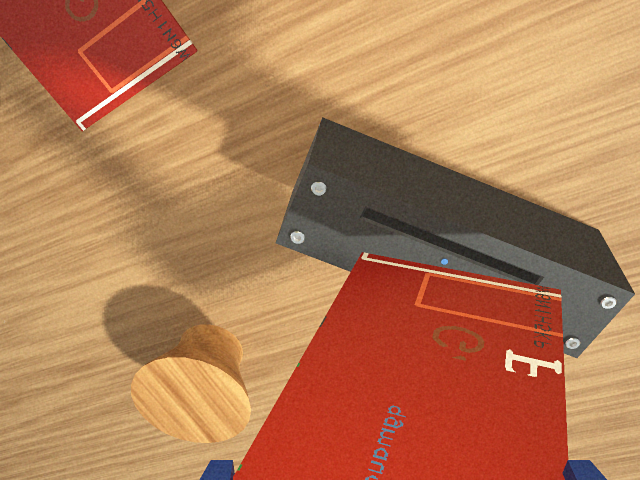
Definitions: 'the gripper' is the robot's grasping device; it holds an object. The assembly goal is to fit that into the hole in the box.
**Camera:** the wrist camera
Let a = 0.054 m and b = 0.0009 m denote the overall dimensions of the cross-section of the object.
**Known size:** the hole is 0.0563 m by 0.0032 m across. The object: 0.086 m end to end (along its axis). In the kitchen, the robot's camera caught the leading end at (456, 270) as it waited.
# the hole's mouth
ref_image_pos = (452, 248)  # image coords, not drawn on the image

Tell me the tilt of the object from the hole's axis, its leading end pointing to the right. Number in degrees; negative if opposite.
11
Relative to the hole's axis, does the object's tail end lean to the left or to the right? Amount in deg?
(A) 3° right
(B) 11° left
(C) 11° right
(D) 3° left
B
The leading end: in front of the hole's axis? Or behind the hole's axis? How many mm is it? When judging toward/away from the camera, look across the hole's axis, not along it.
0.4 mm in front
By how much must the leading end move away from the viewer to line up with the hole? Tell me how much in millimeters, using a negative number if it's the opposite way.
0.4
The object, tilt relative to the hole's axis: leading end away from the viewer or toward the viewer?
away
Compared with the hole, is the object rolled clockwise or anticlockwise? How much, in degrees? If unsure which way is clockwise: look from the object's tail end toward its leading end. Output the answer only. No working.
21° anticlockwise
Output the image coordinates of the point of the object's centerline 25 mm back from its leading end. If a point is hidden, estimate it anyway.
(442, 322)
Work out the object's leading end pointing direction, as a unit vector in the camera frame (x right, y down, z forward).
[0.33, -0.44, 0.84]
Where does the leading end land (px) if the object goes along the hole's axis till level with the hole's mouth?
(452, 247)
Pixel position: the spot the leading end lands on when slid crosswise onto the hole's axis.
(456, 272)
